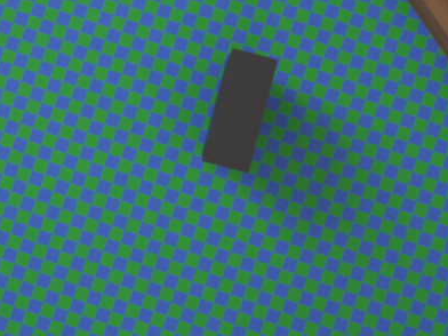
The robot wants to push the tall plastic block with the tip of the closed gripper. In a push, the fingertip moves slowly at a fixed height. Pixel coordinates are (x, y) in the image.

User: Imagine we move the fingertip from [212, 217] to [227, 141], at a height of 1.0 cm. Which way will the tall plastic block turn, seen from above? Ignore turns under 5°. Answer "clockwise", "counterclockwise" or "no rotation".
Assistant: no rotation
